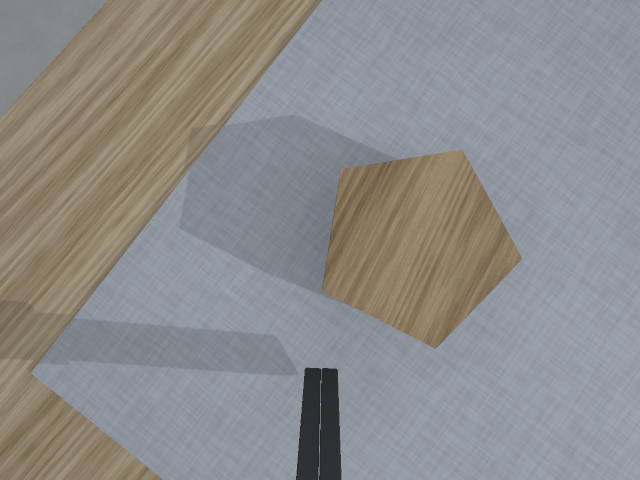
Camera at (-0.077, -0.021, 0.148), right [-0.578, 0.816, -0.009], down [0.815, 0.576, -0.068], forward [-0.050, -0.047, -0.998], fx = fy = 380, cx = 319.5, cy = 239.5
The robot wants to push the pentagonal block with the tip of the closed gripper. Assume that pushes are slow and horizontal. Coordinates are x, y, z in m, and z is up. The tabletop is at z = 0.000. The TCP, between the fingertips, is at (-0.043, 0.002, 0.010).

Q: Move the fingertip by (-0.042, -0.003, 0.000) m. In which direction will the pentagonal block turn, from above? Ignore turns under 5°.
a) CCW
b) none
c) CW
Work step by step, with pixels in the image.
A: The push goes from (321, 380) to (381, 279).
In the image, it goes mostly up.
The center of mass is at (405, 245). Projected to the push's height, it's at (401, 246).
The push's line passes through the center of mass.
Pushing up, through the center of mass, slides it with almost no turn.
Answer: b

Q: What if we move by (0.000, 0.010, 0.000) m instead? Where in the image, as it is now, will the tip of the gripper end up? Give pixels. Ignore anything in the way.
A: (344, 397)
